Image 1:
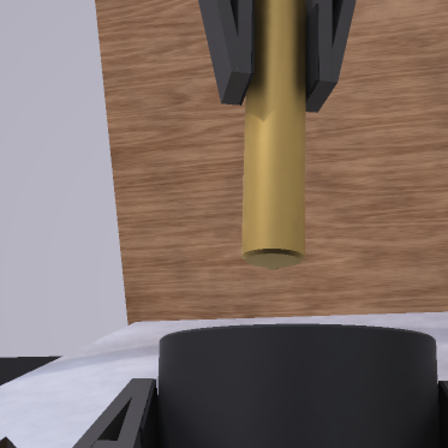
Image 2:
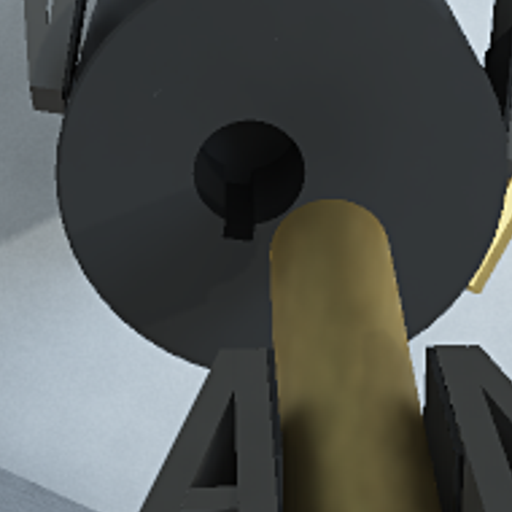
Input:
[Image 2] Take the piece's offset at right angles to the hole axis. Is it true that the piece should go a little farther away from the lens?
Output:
No
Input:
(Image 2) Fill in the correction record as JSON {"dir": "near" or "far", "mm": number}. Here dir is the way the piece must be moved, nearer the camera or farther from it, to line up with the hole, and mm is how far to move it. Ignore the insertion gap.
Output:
{"dir": "near", "mm": 4.0}
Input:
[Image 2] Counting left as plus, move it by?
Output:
8.6 mm
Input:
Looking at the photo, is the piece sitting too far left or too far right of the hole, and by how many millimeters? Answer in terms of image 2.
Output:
Too far right, 8.6 mm
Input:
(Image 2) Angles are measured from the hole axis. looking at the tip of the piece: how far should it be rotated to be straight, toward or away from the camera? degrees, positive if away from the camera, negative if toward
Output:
+2°
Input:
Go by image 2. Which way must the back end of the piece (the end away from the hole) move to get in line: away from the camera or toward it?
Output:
Toward it
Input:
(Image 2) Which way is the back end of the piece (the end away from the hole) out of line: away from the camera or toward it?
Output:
Away from the camera
